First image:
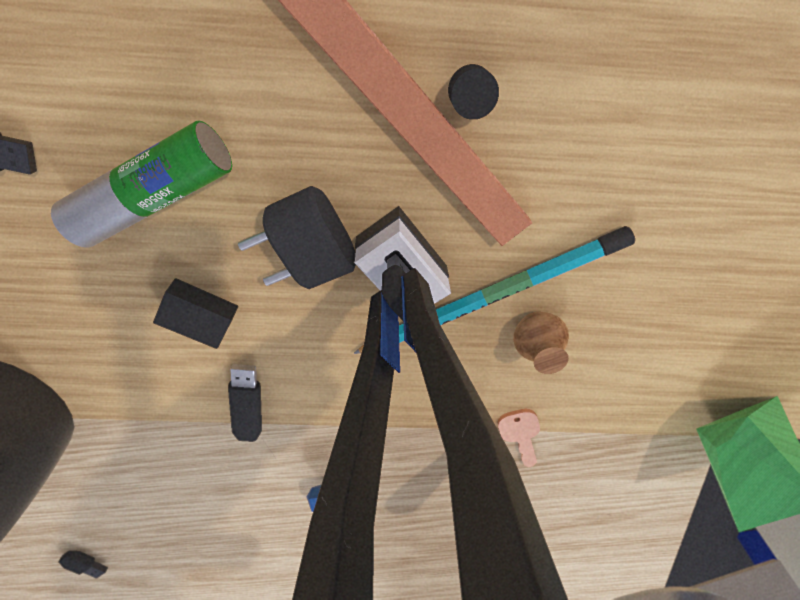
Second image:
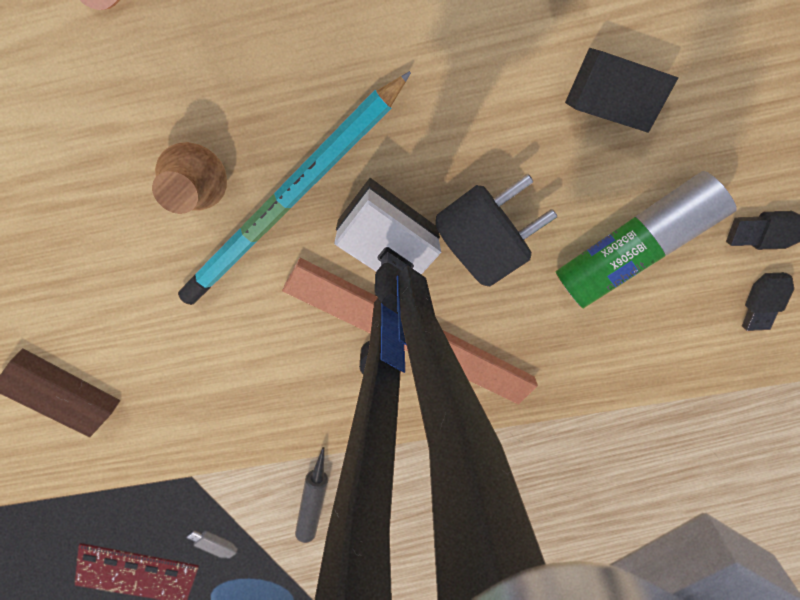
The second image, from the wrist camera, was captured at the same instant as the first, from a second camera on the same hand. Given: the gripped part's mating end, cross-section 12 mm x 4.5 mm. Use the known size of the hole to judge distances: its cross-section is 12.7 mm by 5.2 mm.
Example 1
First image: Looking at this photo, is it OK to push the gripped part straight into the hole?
Yes. It's lined up and straight, so guide it straight in.
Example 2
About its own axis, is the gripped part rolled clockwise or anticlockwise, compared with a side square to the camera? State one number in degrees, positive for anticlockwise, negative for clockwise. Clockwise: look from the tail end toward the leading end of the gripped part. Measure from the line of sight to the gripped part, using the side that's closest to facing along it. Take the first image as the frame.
35
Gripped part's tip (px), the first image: (400, 267)
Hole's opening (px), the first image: (400, 266)
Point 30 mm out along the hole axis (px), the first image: (402, 308)
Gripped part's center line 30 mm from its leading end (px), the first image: (402, 309)
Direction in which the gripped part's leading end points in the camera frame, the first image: [-0.02, -0.54, 0.84]
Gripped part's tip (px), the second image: (396, 263)
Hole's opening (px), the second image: (395, 261)
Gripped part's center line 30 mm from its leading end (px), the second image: (397, 305)
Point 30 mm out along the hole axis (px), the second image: (396, 302)
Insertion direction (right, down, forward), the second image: [-0.02, -0.54, 0.84]
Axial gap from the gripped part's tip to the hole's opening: 1.1 mm
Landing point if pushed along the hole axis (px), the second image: (396, 262)
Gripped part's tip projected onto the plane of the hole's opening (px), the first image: (400, 266)
